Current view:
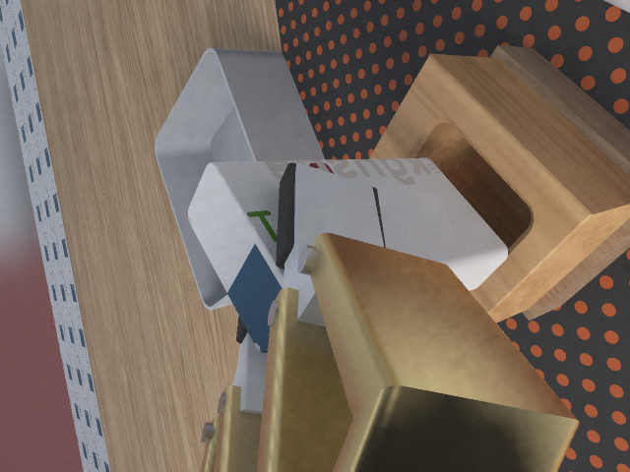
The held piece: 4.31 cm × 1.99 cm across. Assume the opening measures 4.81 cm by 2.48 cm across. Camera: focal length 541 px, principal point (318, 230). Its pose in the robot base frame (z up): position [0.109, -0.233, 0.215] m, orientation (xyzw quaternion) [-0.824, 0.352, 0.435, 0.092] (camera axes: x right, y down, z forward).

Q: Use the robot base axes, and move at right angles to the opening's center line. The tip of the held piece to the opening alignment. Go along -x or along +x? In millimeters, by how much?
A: +x, 4.5 mm
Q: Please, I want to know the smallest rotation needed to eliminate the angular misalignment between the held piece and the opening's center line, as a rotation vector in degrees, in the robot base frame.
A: [0, -5, 0]
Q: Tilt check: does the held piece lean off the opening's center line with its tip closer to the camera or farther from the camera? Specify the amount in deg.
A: farther, 4°
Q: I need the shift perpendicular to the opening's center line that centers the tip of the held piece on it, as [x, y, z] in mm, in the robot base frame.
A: [4.5, 8.0, 0.0]
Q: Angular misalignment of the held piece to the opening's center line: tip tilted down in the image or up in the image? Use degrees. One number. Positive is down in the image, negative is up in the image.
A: +3
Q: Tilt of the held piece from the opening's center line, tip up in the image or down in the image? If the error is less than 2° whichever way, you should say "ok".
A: down
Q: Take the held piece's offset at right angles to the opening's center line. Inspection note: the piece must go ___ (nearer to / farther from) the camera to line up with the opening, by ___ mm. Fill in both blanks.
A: Farther from, 0.9 mm
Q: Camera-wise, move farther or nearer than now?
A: Farther
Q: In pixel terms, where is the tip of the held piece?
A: (448, 222)
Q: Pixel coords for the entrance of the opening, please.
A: (462, 190)
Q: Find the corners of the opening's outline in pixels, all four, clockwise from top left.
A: (438, 115), (535, 217), (487, 268), (404, 168)
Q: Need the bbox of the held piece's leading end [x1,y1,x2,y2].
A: [394, 153, 513, 293]
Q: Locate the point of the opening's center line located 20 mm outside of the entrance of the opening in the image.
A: (423, 197)
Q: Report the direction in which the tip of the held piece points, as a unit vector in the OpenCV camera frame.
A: [0.75, -0.10, 0.65]
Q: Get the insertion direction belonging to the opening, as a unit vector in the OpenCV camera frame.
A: [0.78, -0.15, 0.60]
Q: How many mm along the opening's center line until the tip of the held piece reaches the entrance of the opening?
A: 11.6 mm
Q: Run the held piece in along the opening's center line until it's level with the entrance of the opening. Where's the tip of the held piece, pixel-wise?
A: (470, 217)
